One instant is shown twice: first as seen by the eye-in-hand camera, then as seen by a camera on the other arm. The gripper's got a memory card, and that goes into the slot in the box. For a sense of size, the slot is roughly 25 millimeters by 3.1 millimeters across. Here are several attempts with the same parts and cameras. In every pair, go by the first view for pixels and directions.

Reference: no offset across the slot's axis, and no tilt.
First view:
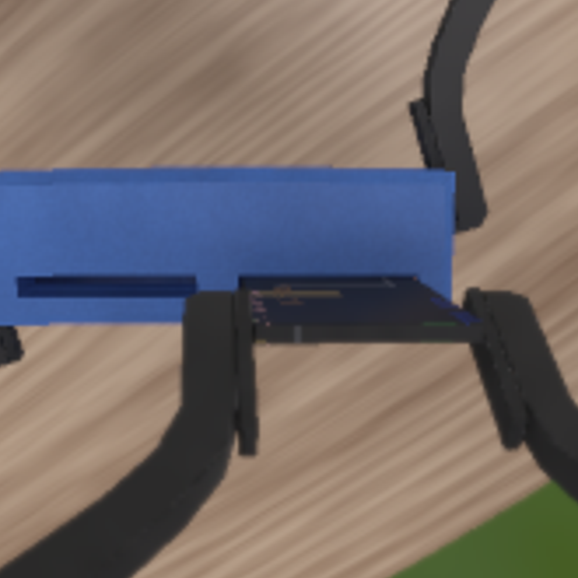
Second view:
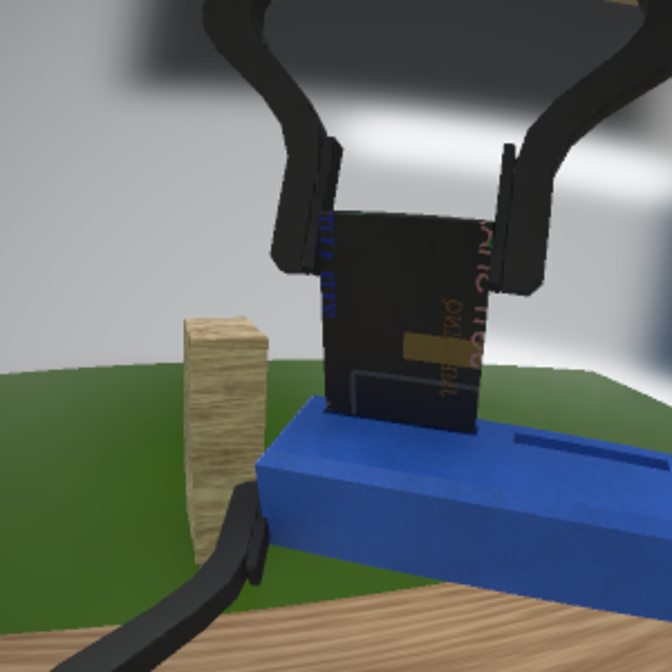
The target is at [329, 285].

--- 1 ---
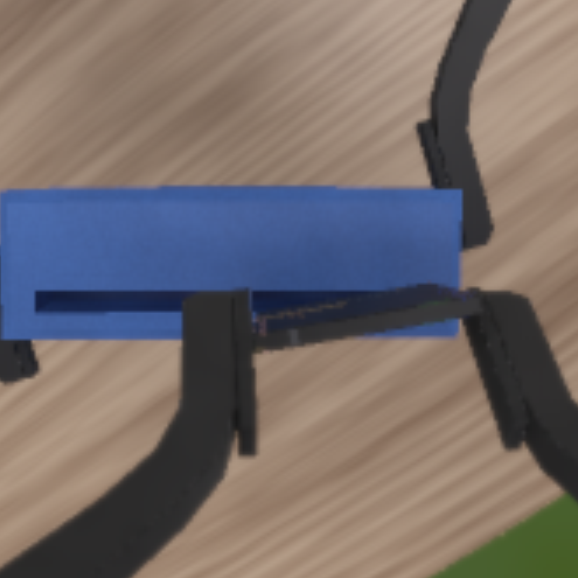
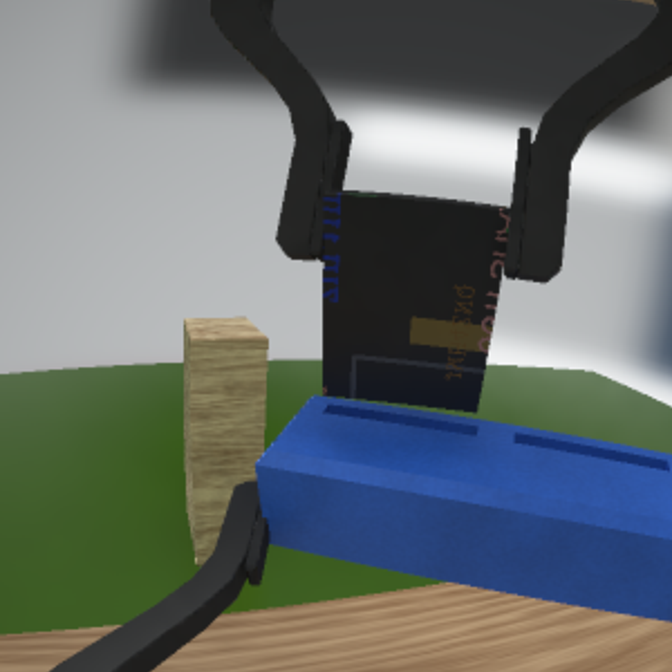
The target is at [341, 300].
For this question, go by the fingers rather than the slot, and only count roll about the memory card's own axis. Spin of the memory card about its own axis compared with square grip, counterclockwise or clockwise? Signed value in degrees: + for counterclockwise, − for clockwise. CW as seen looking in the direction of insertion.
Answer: 10
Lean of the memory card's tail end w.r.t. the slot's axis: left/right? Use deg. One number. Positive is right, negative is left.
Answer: -4
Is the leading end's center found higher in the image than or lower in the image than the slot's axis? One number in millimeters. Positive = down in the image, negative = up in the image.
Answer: 0
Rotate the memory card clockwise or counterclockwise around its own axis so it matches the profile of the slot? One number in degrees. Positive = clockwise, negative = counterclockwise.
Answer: 10
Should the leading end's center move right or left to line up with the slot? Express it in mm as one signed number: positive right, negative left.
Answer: 0
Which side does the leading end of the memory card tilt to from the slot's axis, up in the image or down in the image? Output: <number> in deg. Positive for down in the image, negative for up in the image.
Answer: 5
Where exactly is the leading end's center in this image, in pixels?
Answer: [344, 304]
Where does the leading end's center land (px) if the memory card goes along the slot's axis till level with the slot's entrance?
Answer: [341, 301]

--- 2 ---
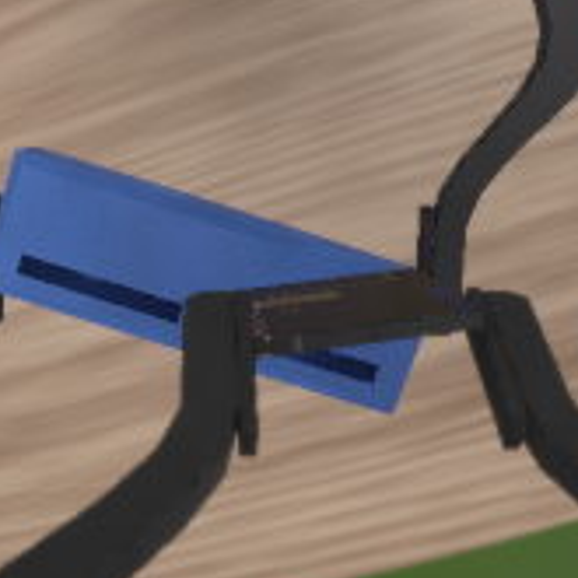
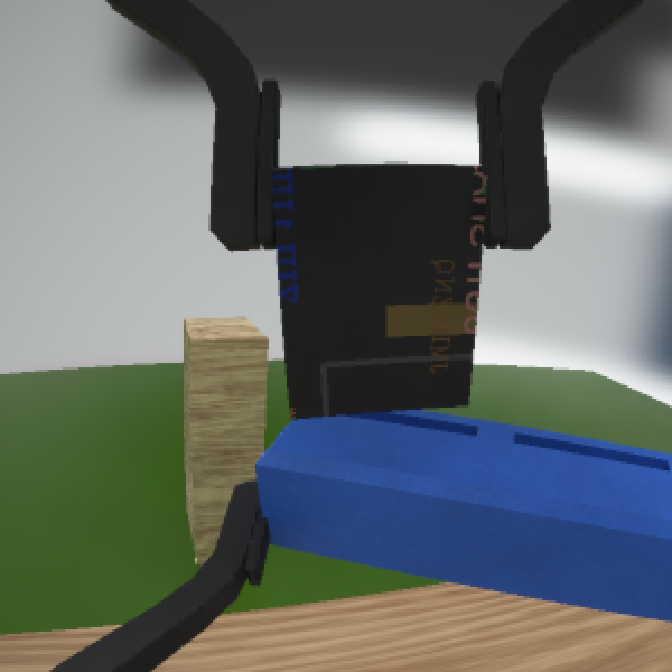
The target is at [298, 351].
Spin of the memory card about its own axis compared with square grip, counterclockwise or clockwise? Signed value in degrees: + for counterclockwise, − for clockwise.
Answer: 7
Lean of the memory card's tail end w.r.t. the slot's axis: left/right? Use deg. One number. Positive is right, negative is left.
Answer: 0
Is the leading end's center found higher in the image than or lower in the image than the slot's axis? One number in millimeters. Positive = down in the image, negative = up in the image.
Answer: -11
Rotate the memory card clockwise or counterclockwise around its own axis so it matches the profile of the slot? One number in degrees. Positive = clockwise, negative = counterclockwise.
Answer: 25
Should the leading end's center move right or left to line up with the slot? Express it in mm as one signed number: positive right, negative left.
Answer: -3
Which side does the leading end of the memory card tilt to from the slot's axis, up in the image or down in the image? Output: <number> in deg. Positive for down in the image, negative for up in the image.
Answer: 1
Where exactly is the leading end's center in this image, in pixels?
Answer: [330, 285]
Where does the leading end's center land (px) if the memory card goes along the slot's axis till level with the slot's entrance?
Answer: [323, 276]

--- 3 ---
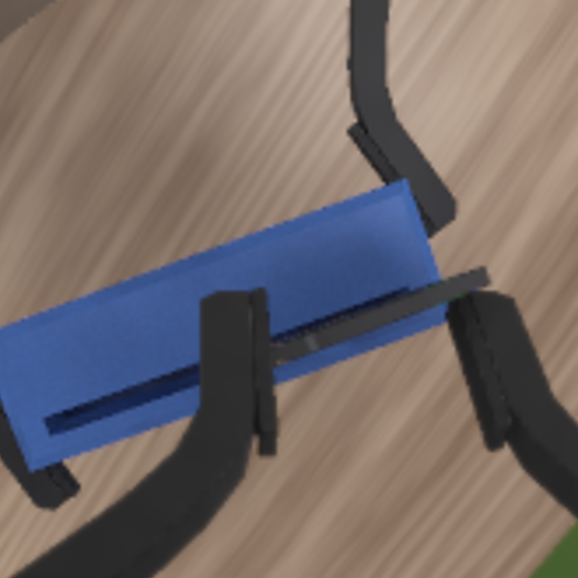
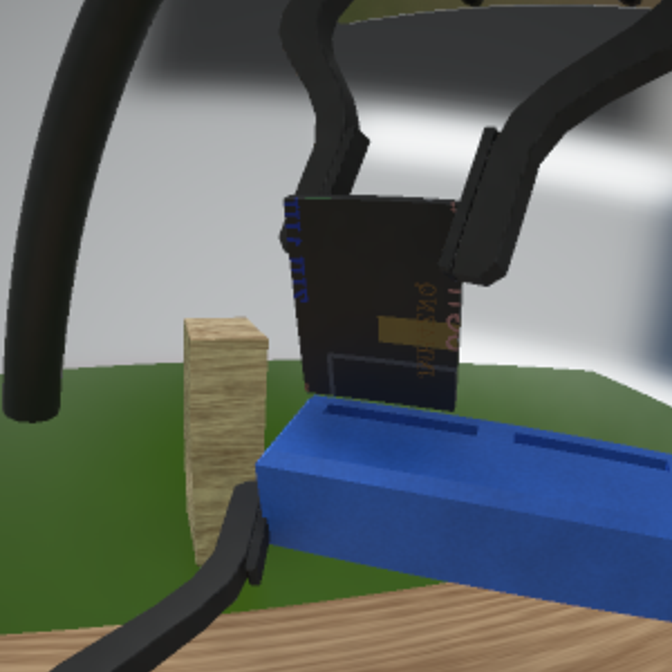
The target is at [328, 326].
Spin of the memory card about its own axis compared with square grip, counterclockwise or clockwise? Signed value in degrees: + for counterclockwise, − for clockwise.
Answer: 20
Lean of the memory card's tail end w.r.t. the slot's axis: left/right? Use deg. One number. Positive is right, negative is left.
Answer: -2
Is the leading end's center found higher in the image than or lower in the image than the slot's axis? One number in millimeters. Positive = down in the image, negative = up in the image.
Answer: -1
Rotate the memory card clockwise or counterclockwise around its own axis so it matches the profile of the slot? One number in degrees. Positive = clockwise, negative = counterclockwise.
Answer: 1
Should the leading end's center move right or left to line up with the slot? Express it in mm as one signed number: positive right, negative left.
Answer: -3
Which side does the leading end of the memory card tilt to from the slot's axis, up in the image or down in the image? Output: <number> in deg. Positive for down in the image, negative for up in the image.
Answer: 7
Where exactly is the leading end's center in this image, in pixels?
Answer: [354, 320]
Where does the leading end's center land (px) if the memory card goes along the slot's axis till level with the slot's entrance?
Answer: [351, 318]
